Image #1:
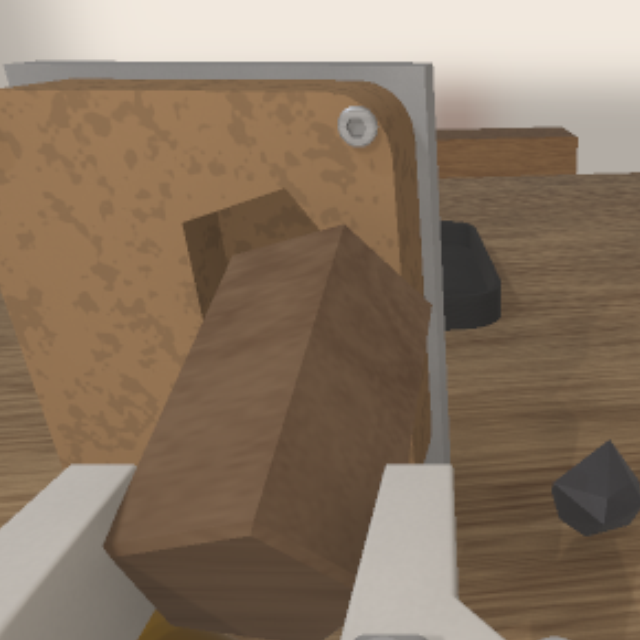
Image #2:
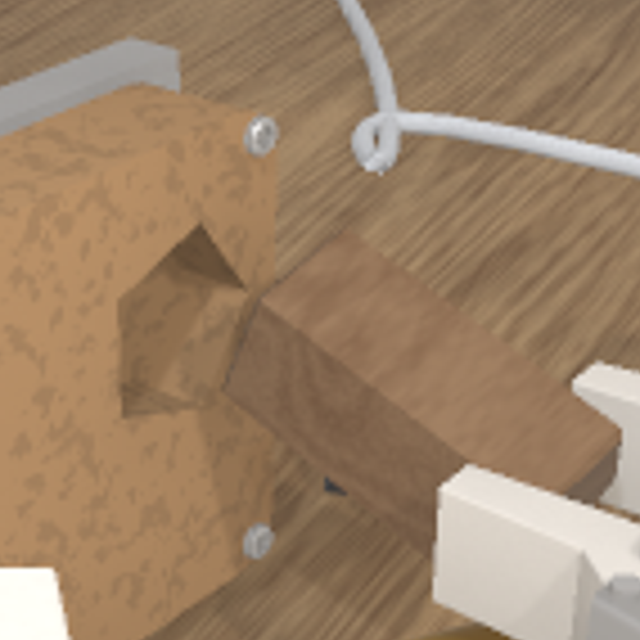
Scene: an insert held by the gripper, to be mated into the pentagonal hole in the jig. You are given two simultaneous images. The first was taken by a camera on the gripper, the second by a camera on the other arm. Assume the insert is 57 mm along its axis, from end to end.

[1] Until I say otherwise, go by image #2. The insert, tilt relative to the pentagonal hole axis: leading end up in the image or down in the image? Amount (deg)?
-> 17° up

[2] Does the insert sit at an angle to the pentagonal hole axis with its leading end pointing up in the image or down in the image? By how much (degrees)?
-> 17° up

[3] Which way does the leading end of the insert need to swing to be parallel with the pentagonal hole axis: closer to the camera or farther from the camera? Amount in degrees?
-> 13° farther

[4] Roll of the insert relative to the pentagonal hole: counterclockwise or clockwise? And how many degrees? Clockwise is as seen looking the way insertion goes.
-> 0°

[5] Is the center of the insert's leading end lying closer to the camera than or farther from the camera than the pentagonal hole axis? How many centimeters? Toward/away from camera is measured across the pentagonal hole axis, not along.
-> 1.3 cm farther

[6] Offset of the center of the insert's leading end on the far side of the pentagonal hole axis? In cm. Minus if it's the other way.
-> 1.3
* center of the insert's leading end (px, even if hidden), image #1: (332, 299)
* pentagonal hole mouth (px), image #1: (269, 279)
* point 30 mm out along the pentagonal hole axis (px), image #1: (203, 341)
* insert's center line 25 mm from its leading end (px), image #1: (301, 406)
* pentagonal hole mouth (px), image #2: (179, 328)
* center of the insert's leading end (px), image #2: (289, 312)
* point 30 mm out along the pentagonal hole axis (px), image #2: (323, 382)
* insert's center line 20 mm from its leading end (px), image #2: (380, 382)
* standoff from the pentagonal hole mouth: 1.1 cm
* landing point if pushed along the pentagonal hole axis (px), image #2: (238, 295)
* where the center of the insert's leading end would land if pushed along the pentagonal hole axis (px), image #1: (348, 279)

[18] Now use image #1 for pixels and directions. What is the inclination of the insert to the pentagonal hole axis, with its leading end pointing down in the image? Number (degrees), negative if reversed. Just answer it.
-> -21

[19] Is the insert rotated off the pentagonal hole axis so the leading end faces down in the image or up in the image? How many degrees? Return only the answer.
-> 21° up
